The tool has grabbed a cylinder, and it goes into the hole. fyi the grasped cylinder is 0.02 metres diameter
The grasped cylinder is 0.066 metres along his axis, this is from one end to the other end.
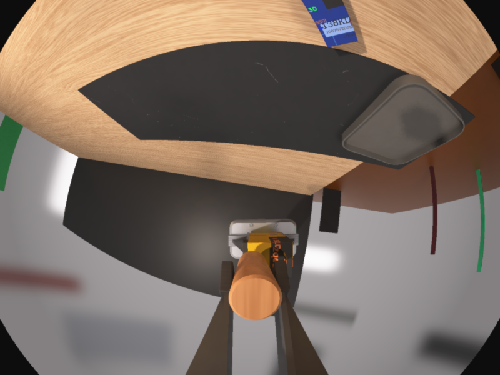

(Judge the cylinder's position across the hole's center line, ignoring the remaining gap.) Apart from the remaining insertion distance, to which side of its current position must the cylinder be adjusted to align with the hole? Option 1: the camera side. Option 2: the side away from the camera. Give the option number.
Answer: 2
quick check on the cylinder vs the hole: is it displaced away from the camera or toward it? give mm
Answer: toward the camera, 3.9 mm
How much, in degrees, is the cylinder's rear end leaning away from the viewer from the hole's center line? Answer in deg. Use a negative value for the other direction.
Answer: -5
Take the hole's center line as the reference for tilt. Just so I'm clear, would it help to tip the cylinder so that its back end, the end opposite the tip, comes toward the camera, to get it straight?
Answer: No
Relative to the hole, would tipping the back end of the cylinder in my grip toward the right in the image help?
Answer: No
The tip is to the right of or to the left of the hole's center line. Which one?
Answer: left
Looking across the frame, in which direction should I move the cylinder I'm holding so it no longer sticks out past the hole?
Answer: To the right.
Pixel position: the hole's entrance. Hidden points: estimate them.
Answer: (272, 261)
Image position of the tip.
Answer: (252, 263)
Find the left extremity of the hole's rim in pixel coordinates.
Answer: (258, 263)
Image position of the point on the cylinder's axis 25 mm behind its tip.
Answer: (253, 272)
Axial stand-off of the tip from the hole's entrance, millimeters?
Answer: Can't tell exactly from this far: about 6 to 21 mm. A closer look would help.
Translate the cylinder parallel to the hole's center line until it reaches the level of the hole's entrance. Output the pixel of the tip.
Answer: (252, 259)
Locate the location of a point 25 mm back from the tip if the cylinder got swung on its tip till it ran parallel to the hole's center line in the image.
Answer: (251, 276)
